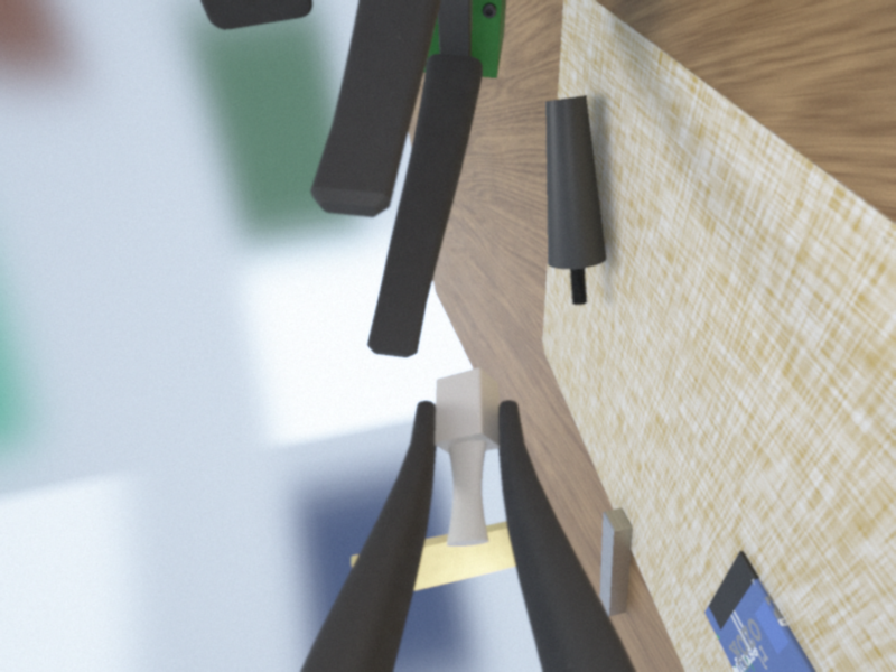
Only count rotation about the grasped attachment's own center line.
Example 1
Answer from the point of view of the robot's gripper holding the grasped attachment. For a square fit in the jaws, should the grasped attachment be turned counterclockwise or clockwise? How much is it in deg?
29° clockwise
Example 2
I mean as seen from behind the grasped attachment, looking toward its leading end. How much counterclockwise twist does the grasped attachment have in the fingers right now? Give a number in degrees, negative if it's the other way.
29
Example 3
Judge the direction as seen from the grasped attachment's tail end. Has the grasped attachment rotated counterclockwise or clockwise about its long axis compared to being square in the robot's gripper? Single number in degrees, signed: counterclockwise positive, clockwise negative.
29
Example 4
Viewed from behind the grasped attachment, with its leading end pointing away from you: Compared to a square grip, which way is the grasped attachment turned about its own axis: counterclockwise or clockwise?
Counterclockwise
